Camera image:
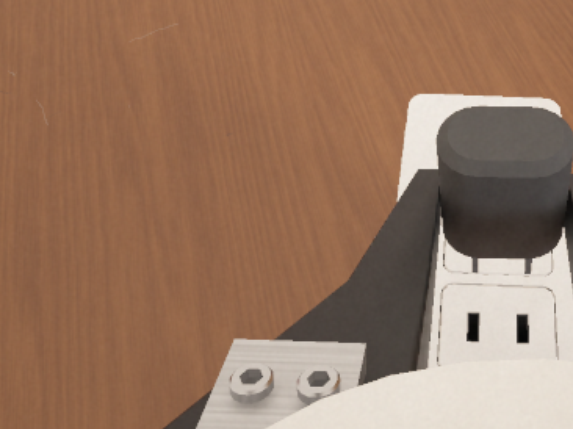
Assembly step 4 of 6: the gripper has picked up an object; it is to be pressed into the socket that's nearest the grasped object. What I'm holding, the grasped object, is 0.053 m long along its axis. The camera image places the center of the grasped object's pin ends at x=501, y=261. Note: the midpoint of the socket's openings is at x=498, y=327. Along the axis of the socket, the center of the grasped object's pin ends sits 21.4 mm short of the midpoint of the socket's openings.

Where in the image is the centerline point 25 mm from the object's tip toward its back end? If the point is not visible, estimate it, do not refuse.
x=503, y=208

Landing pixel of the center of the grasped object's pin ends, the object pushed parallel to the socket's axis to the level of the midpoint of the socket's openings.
x=496, y=305

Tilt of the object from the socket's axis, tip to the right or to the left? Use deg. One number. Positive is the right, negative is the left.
2

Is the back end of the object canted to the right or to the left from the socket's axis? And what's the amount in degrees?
2° left

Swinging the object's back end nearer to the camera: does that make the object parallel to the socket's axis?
No

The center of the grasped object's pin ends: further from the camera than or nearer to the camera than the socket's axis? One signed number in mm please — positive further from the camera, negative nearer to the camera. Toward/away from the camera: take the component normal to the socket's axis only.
6

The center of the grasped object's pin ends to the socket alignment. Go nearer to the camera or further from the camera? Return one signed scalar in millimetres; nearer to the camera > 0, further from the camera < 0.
6

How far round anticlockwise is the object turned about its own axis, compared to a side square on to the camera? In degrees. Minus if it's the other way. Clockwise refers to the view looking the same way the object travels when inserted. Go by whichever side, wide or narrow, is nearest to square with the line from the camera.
2
